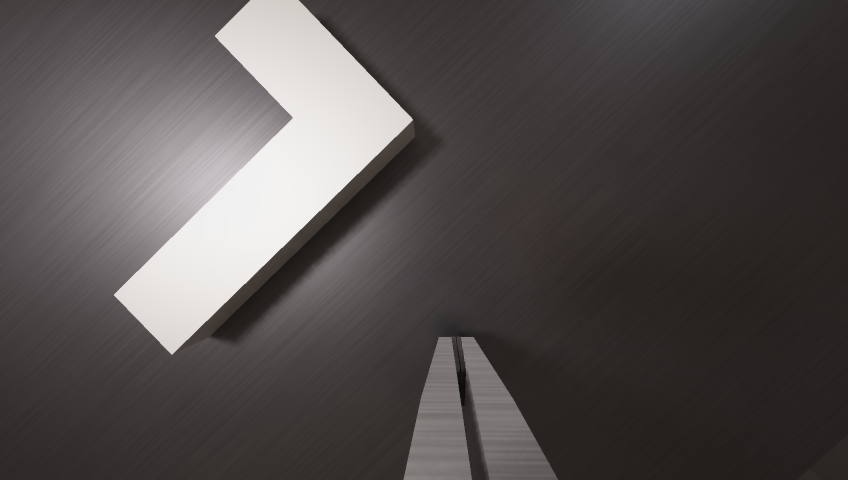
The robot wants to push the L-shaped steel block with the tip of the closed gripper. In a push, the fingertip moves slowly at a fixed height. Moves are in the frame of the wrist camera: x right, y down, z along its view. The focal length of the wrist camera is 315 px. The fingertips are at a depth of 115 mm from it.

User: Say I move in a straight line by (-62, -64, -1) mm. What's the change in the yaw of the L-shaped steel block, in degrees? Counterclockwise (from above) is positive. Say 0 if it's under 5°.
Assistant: 0

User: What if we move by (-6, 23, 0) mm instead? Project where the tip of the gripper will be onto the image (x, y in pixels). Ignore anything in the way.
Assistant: (439, 416)
